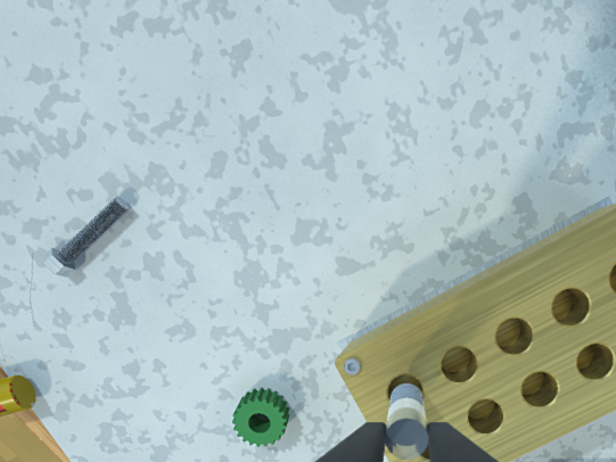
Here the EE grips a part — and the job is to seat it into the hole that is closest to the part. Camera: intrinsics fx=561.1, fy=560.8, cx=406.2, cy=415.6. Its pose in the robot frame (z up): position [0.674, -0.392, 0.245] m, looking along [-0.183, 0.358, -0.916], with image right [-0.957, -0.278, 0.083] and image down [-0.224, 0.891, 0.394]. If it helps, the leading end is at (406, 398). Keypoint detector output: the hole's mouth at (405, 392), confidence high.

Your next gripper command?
It's lined up and straight, so slide it straight in.

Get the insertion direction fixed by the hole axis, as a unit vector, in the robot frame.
[-0.12, 0.13, -0.98]

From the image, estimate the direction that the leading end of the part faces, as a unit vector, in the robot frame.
[-0.12, 0.13, -0.98]
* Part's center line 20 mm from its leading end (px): (406, 412)
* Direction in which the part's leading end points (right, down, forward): [0.00, -0.25, 0.97]
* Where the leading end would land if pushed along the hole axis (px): (406, 392)
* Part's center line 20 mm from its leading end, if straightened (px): (406, 412)
